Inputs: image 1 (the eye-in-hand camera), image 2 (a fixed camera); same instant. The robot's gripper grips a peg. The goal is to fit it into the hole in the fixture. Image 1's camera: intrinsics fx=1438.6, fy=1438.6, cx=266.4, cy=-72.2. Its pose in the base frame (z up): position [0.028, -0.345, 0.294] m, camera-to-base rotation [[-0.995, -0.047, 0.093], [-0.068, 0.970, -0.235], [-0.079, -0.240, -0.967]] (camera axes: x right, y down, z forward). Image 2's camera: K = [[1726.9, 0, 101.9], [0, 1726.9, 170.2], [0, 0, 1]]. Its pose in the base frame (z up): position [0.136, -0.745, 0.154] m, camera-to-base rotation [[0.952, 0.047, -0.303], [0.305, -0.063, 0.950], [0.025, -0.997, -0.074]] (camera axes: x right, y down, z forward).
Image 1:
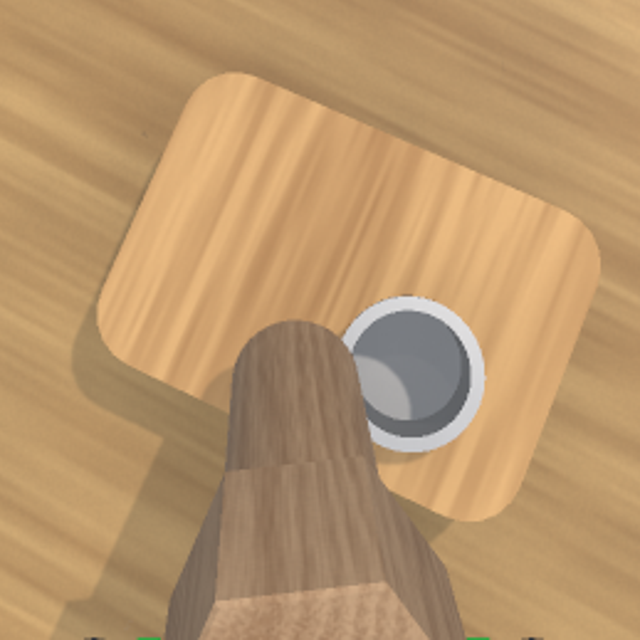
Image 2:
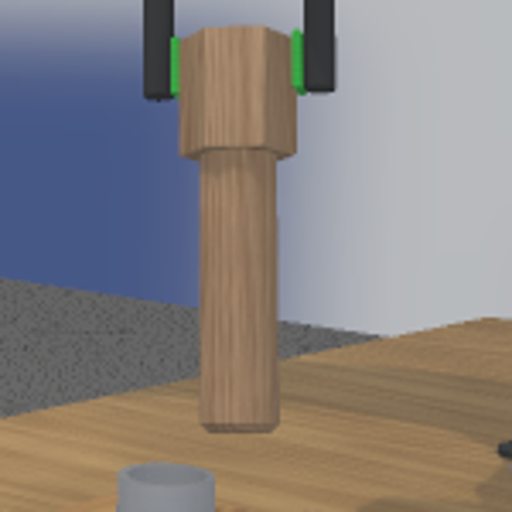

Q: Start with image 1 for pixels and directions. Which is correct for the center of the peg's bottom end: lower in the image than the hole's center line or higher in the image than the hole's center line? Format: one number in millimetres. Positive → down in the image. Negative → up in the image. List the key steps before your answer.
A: Tip at [295, 379], hole at [409, 373]
Gap along the axis ≈ 12.2 mm
Pushed straight in, it lands at [299, 374]
Its miss has a component of 2.0 px down in the image
Scale that way ≈ 6.32 px/mm
Offset = 2.0 / 6.32 = 0.3 mm
Final answer: +0.3
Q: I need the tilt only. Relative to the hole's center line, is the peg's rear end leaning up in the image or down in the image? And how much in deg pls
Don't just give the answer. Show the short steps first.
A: Tip at [295, 379]
50 mm back along its center line: [303, 507]
If it were straight, that would be at [270, 405]
The difference has a component of 103.4 px down in the image
At about 8.58 px/mm, that's 103.4 / 8.58 = 12.1 mm
Its rear end leans asin(12.1 / 50) = 14° that way, so its tip points up in the image
Final answer: Down, 14°
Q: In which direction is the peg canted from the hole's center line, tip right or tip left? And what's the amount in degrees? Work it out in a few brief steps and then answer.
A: Tip at [295, 379]
50 mm back along its center line: [303, 507]
If it were straight, that would be at [270, 405]
The difference has a component of 31.2 px right
At about 8.09 px/mm, that's 31.2 / 8.09 = 3.9 mm
Its rear end leans asin(3.9 / 50) = 4° that way, so its tip points left
Final answer: Left, 4°
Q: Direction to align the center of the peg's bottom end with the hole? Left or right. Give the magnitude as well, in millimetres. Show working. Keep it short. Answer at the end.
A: Tip at [295, 379], hole at [409, 373]
Gap along the axis ≈ 12.2 mm
Pushed straight in, it lands at [299, 374]
Its miss has a component of 110.1 px left
Scale that way ≈ 6.06 px/mm
Offset = 110.1 / 6.06 = 18.2 mm
Final answer: Right, 18.2 mm
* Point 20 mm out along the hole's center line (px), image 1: [411, 381]
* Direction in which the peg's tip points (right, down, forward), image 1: [0.00, 0.00, 1.00]
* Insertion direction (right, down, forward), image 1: [0.08, 0.24, 0.97]
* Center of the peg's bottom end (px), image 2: [239, 432]
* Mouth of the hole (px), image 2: [166, 474]
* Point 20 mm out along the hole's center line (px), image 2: [168, 396]
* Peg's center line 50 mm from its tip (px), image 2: [238, 233]
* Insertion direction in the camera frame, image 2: [-0.03, 1.00, 0.07]
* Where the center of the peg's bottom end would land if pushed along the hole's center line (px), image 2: [238, 480]
